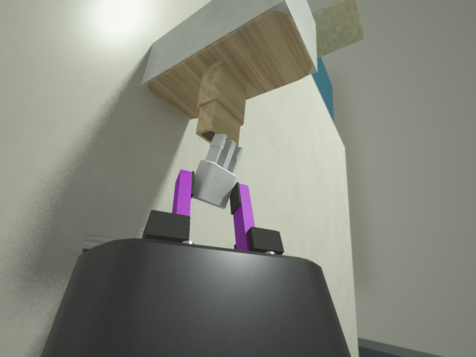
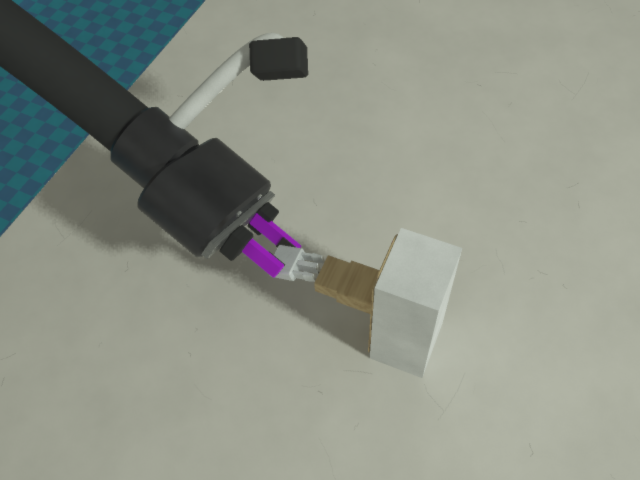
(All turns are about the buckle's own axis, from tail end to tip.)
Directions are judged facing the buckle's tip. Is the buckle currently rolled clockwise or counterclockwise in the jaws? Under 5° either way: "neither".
Counterclockwise
